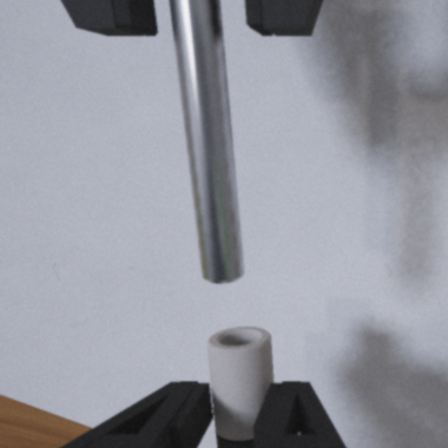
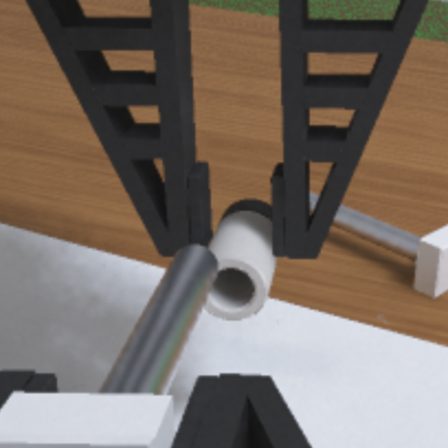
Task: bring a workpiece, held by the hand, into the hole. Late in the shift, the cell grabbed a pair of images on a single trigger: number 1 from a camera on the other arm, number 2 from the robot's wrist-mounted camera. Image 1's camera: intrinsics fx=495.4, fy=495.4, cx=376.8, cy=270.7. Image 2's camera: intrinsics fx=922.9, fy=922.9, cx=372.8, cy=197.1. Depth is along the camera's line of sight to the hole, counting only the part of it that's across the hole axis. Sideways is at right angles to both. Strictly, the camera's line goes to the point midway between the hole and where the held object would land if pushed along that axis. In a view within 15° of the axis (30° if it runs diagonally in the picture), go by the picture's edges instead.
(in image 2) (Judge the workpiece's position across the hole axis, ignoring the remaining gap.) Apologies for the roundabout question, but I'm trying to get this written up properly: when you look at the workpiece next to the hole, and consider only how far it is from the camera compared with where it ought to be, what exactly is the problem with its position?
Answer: It's too close to the camera

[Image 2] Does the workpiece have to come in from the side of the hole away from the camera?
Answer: No

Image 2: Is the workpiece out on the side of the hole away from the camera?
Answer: No

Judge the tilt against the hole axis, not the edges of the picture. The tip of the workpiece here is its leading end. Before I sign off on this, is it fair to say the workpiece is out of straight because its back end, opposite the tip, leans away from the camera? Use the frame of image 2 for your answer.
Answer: No

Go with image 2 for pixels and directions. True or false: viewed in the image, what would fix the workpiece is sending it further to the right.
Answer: True

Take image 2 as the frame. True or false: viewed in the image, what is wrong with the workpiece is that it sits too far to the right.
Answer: False

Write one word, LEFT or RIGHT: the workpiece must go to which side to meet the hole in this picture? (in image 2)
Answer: RIGHT
